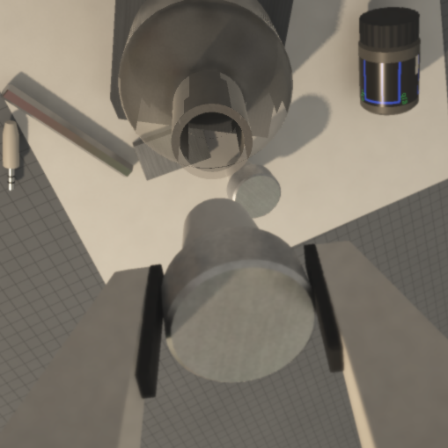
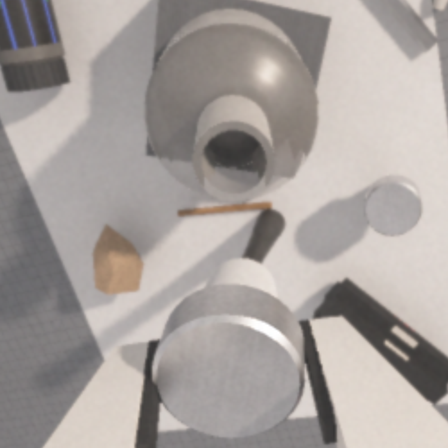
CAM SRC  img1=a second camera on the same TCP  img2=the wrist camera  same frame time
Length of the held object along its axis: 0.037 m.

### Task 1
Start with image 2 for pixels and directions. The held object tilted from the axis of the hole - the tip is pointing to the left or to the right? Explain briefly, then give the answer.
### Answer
Tip at x=241, y=288
30 mm back along its center line: x=231, y=362
If it were straight, that would be at x=244, y=363
The difference has a component of 13.8 px to the left
At about 5.13 px/mm, that's 13.8 / 5.13 = 2.7 mm
Its back end leans asin(2.7 / 30) = 5° that way, so its tip points to the right
=> right
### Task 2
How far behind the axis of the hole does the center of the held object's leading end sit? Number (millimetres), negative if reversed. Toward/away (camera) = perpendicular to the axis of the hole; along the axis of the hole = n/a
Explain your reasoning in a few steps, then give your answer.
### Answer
Image 2: tip at x=241, y=288, hole at x=234, y=162
Image 1: tip at x=217, y=228, hole at x=212, y=142
Let g be the gap along the axis, d the offset away from image 2's camera, and s the offset to the right in image 2
s ≈ 0.8 mm
In image 2 it looks 29.0 mm out along the axis: 0.3 g + 0.95 d - 0.01 s = 29.0
In image 1 it looks 19.6 mm out along the axis: 0.38 g - 0.92 d - 0.03 s = 19.6
Solving: g = 71.2 mm, d = 8.1 mm
=> +8.1
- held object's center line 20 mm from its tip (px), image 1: x=230, y=276
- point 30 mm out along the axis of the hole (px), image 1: x=216, y=182
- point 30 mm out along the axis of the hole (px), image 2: x=235, y=195
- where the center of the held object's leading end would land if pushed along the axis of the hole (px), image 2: x=237, y=186
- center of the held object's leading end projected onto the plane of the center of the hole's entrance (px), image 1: x=208, y=120
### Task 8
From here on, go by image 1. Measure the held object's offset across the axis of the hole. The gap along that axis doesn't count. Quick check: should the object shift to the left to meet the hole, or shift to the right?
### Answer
It should shift to the right.
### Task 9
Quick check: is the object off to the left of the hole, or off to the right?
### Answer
It's off to the left.
